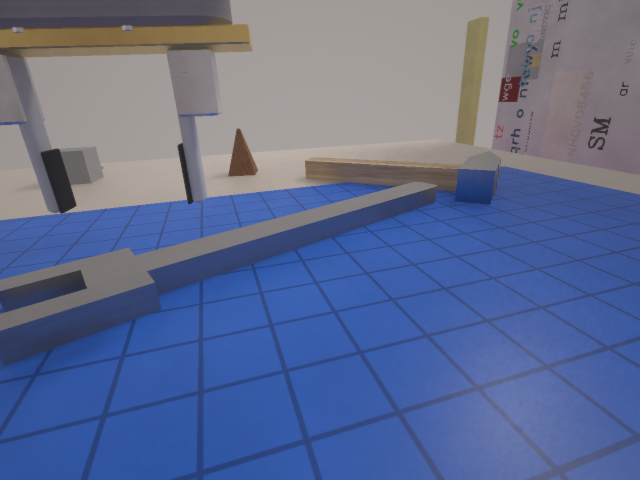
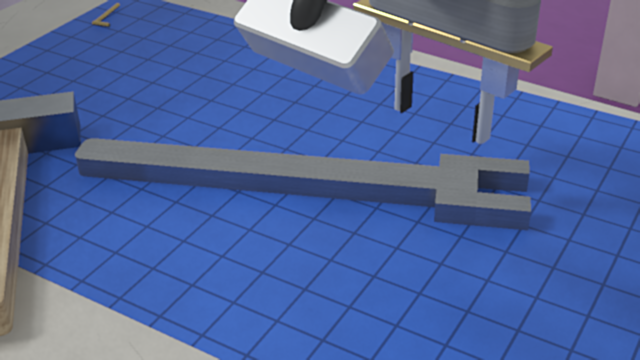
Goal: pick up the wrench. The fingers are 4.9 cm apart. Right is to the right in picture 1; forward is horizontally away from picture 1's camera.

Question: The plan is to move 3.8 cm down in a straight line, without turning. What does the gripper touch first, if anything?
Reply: The wrench
